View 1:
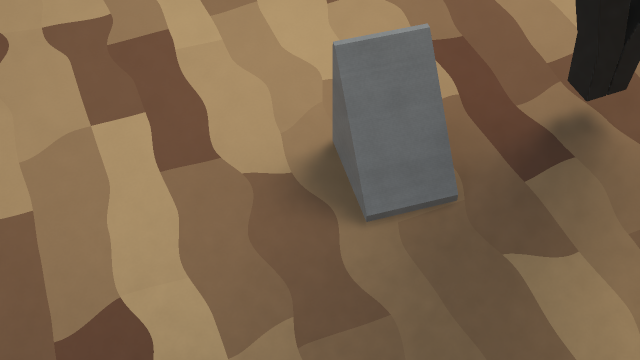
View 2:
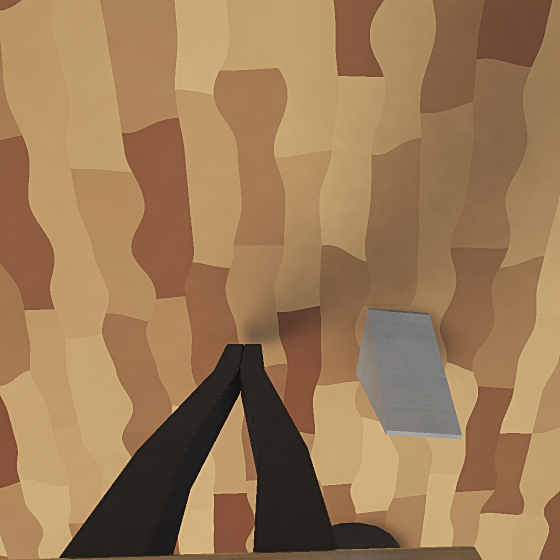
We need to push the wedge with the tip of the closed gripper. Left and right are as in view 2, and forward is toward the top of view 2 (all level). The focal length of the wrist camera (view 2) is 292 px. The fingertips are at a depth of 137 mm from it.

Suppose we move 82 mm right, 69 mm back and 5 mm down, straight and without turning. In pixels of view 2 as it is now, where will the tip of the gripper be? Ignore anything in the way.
(396, 460)

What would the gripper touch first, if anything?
Nothing

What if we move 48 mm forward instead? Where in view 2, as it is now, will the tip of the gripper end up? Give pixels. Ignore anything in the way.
(240, 254)

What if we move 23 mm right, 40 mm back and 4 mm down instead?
(292, 420)

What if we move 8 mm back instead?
(244, 370)
